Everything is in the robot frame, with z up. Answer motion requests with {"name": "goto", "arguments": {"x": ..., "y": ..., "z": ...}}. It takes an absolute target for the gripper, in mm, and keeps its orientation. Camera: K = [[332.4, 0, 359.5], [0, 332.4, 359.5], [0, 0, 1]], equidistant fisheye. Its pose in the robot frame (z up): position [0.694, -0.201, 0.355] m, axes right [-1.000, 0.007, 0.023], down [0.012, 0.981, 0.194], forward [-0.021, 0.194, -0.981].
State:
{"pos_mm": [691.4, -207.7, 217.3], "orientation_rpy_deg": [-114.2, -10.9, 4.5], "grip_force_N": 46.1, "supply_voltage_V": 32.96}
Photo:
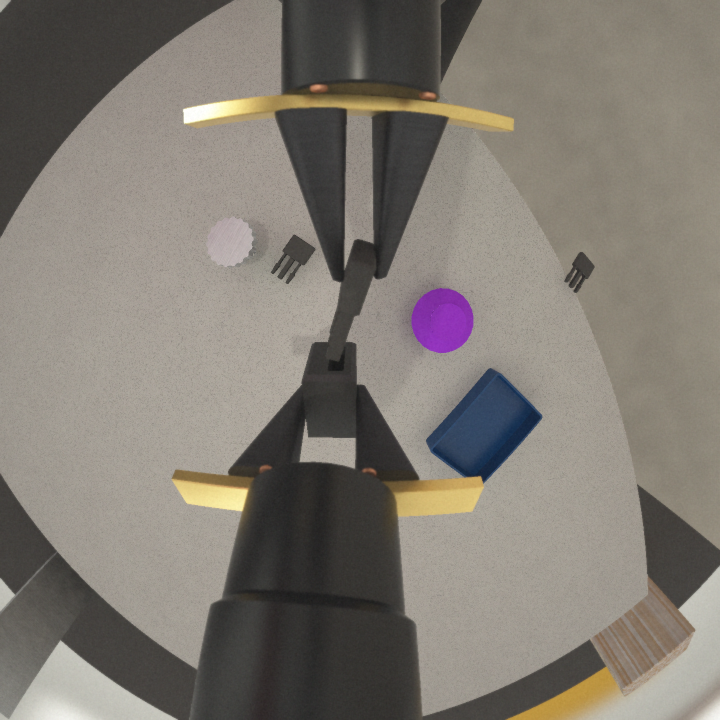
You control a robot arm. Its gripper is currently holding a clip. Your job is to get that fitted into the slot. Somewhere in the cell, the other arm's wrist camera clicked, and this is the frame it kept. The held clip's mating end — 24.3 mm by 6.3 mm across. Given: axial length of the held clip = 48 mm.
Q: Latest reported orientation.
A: [-114.2, -10.9, 4.5]
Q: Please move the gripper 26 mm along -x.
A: {"name": "goto", "arguments": {"x": 665.4, "y": -207.7, "z": 217.3}}
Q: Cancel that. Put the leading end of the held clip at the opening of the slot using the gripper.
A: {"name": "goto", "arguments": {"x": 690.6, "y": -199.9, "z": 207.0}}
